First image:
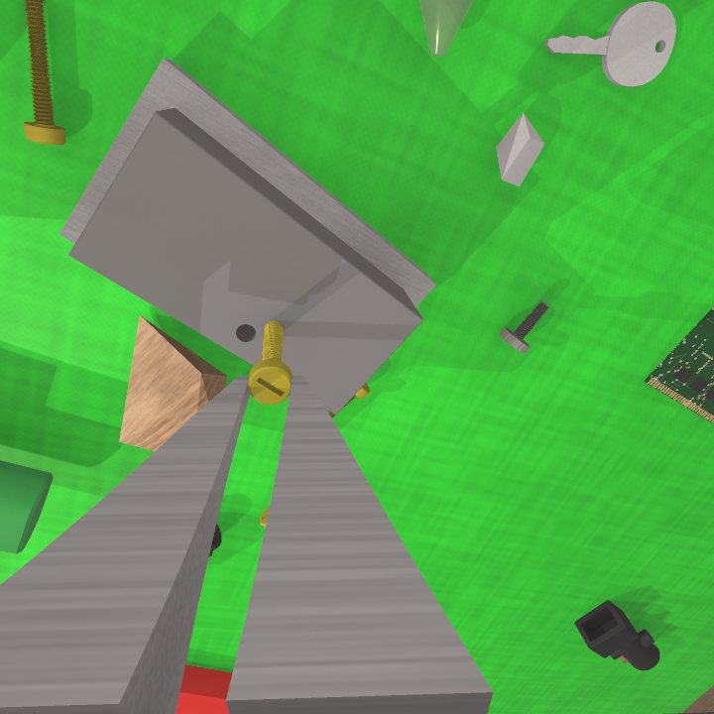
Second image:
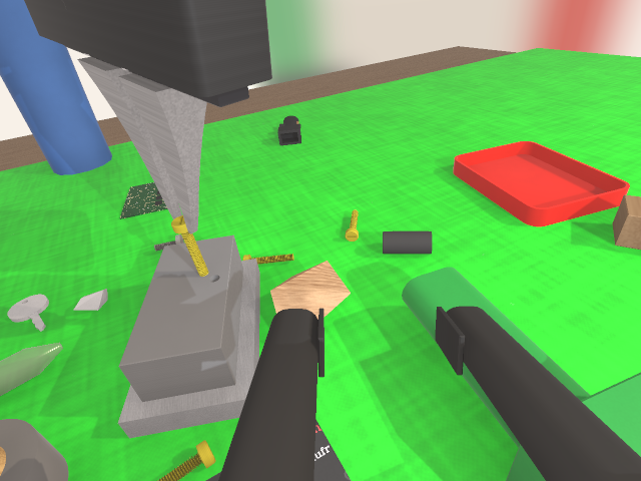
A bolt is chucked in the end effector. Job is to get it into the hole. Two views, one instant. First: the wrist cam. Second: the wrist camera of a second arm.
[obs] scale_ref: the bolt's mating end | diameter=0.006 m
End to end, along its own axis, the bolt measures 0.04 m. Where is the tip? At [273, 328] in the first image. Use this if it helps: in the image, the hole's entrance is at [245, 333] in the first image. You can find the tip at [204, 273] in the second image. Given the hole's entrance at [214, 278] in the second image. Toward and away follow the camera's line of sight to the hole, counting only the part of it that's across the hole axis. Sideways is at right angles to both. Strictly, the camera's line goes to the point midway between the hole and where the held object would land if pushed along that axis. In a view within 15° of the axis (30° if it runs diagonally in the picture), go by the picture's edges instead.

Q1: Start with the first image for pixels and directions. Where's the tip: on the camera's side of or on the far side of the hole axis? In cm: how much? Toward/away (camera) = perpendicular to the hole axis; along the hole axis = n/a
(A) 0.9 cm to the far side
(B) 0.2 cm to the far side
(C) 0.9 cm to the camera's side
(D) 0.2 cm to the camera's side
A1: D
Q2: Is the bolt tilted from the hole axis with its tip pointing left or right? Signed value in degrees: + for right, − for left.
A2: 1
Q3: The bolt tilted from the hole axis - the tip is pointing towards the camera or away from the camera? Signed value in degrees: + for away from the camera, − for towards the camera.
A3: 3
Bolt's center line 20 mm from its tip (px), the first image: [272, 354]
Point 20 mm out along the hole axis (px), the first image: [242, 362]
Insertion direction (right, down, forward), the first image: [-0.15, -0.48, 0.87]
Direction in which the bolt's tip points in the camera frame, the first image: [-0.13, -0.43, 0.89]
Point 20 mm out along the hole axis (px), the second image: [204, 251]
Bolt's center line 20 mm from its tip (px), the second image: [193, 248]
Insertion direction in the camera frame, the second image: [0.10, 0.82, 0.57]
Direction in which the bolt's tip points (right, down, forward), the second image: [0.12, 0.78, 0.61]
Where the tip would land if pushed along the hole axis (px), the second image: [204, 273]
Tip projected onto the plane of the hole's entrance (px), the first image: [273, 328]
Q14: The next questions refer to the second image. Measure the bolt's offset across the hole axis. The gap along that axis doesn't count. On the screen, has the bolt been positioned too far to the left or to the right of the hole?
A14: It has been positioned too far to the left.
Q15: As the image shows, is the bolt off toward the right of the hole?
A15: No
